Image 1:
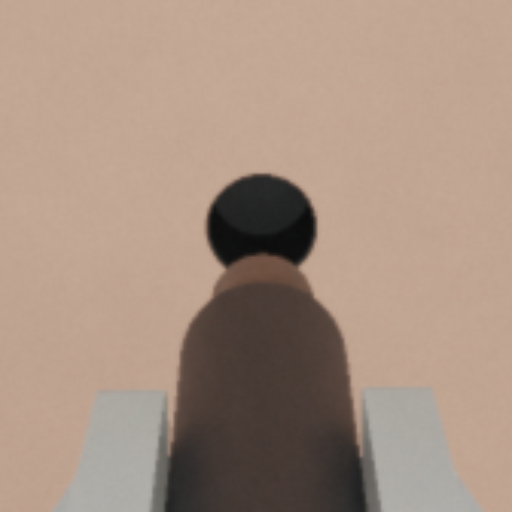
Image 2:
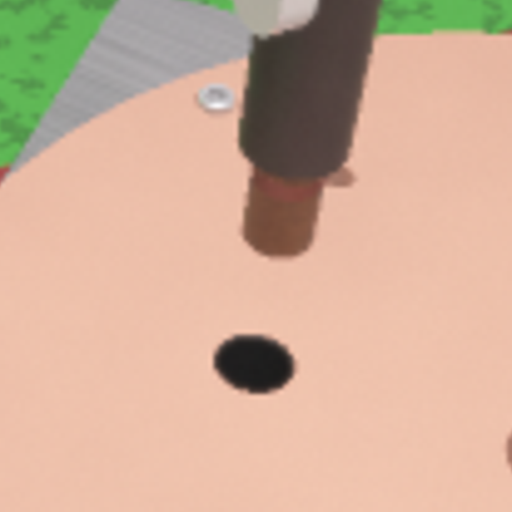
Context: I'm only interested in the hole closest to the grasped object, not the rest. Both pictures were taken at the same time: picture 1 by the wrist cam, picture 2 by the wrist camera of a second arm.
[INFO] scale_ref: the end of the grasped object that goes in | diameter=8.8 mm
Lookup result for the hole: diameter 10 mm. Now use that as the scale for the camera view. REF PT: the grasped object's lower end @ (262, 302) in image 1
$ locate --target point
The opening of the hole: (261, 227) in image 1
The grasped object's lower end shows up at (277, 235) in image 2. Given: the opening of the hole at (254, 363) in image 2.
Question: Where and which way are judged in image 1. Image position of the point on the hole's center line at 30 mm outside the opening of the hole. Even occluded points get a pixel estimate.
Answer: (263, 329)

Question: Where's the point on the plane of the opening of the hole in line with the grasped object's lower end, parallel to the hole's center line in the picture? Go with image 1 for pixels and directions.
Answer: (261, 227)

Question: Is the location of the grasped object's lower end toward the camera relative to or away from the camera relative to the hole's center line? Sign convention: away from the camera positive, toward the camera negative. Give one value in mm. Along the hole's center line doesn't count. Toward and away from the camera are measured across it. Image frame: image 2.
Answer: 0.0

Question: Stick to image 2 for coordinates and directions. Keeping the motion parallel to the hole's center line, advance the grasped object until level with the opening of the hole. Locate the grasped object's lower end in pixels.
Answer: (254, 363)

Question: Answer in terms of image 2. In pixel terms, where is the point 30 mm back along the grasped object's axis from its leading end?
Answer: (313, 35)

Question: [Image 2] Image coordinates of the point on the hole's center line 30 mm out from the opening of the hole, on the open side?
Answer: (285, 192)

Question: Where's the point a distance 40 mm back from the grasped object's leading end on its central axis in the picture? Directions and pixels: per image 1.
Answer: (265, 490)

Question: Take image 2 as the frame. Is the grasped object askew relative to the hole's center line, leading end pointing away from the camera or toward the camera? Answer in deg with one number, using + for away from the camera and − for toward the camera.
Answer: 0

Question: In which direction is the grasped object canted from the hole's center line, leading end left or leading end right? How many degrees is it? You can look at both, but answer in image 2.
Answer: 0 degrees

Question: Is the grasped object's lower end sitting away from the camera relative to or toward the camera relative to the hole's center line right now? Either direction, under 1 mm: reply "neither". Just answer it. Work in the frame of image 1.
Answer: neither
